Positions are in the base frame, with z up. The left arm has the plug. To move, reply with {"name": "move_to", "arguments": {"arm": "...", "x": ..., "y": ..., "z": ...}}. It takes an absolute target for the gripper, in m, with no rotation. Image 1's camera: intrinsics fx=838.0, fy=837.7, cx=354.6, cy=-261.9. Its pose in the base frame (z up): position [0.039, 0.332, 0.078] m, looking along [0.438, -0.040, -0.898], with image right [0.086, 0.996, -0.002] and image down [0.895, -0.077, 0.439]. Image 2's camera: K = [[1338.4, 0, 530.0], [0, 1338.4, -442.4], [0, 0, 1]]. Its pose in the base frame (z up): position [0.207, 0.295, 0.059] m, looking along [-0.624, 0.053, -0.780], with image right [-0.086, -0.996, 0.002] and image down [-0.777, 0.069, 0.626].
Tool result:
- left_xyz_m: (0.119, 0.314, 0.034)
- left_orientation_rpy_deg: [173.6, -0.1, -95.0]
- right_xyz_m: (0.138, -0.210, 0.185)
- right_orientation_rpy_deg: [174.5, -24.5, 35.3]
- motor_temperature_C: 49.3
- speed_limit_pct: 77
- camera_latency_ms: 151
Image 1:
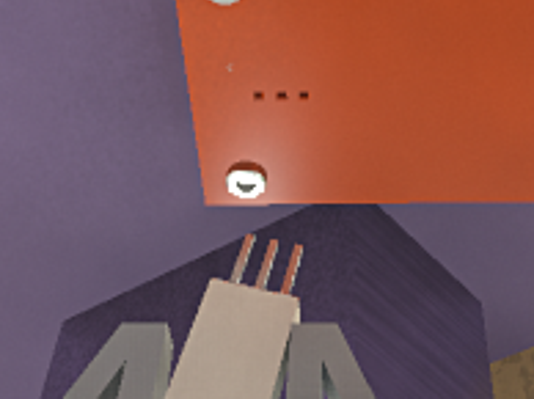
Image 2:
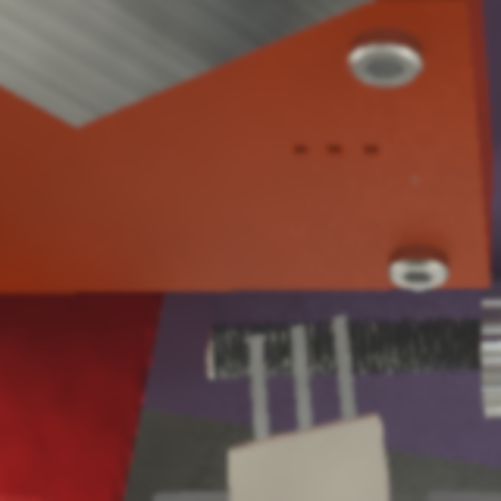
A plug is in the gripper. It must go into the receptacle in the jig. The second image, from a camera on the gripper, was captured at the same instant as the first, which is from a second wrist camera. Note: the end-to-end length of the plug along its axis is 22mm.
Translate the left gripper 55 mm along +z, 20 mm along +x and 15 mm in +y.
{"name": "move_to", "arguments": {"arm": "left", "x": 0.139, "y": 0.329, "z": 0.089}}
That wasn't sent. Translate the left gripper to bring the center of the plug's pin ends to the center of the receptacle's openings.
{"name": "move_to", "arguments": {"arm": "left", "x": 0.114, "y": 0.314, "z": 0.020}}
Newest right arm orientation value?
[174.5, -24.5, 35.3]
